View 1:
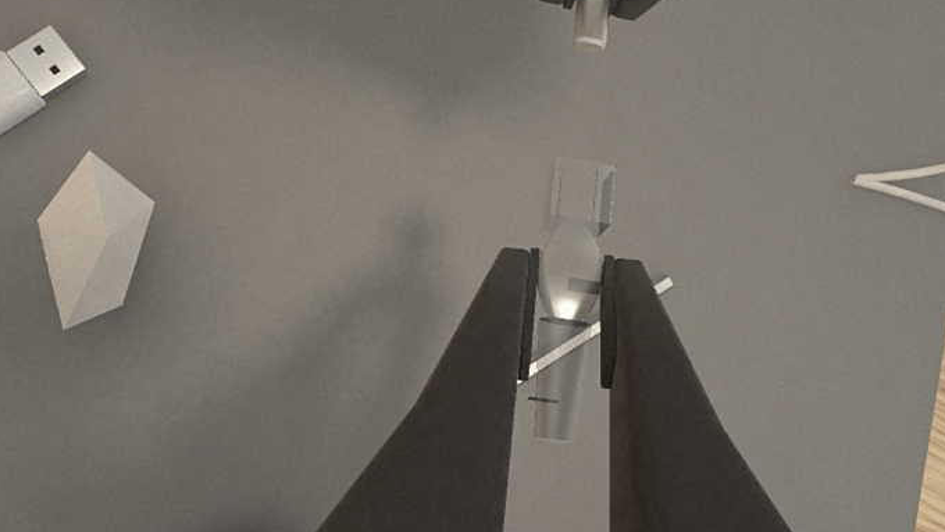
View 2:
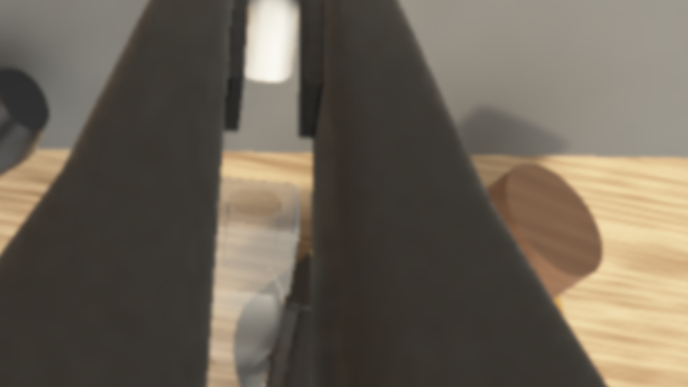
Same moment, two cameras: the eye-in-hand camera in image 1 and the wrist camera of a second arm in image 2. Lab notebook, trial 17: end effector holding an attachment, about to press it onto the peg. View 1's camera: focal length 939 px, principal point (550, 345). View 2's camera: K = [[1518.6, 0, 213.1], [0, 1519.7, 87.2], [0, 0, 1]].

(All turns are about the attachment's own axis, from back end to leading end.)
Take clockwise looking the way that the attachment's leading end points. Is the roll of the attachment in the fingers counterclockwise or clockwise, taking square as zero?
clockwise
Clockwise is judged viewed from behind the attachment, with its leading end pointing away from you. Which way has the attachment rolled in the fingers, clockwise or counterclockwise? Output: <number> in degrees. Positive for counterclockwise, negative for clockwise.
-10.4
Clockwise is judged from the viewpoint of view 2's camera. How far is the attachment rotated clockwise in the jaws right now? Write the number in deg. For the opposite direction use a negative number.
-10.4
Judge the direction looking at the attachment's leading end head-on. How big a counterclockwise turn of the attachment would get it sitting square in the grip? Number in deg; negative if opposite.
-10.4
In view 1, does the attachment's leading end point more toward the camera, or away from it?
away
